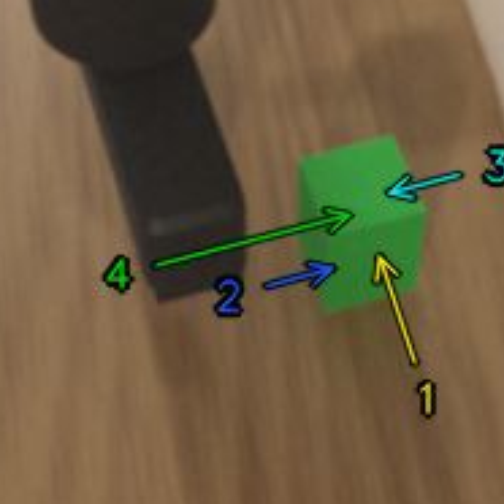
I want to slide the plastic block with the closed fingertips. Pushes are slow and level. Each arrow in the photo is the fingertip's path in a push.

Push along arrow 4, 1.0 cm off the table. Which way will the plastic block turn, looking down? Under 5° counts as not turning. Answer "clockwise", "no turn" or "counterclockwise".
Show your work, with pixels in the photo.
The push goes from (155, 265) to (349, 215).
In the photo, it goes mostly right.
The center of mass is at (358, 225). Projected to the push's height, it's at (357, 245).
The push's line passes above the center of mass.
Pushing right, above the center of mass, turns it clockwise.
Answer: clockwise
